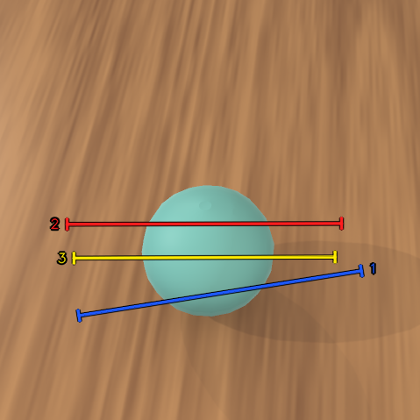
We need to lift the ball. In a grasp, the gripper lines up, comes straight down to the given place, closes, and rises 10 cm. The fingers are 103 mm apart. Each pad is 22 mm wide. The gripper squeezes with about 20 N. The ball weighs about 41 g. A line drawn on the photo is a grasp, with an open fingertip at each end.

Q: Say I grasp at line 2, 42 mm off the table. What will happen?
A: It slips out of the fingers as they lift.
